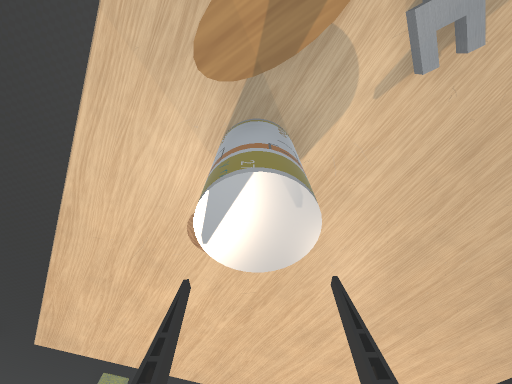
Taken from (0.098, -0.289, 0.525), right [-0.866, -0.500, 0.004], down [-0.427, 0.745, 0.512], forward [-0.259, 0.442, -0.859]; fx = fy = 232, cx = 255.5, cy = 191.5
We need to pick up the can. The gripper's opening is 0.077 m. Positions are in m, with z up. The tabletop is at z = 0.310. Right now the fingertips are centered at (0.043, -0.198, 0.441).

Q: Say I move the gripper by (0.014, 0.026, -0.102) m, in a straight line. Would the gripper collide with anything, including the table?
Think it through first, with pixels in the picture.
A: Path of the gripper's tip: (260, 282) to (231, 202)
Height above the table: 0.131 m to 0.029 m
After 0.036 m, a finger hits the can at (307, 253).
Answer: Yes
